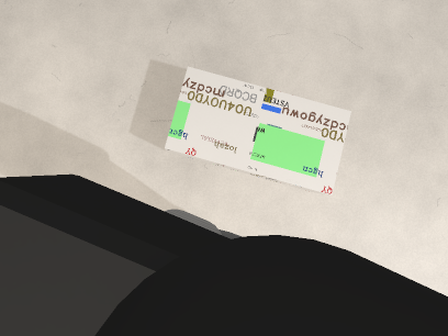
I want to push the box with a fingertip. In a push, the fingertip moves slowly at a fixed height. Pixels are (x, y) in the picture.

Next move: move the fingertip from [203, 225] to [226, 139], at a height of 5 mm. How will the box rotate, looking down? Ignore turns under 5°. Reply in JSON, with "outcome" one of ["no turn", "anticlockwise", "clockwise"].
{"outcome": "clockwise"}
